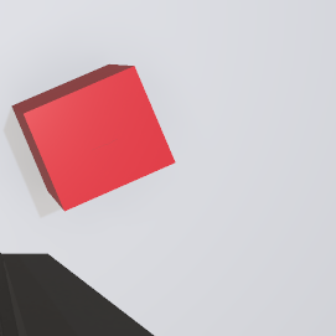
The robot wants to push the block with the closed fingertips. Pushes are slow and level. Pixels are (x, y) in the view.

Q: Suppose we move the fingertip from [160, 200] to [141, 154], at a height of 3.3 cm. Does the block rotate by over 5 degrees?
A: Yes
